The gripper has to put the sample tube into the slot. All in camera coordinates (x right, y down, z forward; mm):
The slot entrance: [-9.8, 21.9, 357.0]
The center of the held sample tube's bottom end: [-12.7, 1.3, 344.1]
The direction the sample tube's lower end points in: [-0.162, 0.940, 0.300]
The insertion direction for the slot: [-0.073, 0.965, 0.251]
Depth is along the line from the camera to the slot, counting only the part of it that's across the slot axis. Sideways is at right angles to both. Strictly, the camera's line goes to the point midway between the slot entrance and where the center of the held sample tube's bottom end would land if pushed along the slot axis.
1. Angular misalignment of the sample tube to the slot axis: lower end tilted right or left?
left
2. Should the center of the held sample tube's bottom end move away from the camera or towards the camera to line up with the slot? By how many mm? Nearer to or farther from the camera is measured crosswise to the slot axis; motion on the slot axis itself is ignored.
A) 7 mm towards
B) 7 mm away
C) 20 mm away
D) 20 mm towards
B
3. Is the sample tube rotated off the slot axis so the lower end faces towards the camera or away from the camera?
away
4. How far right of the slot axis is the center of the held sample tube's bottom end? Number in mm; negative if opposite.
-5
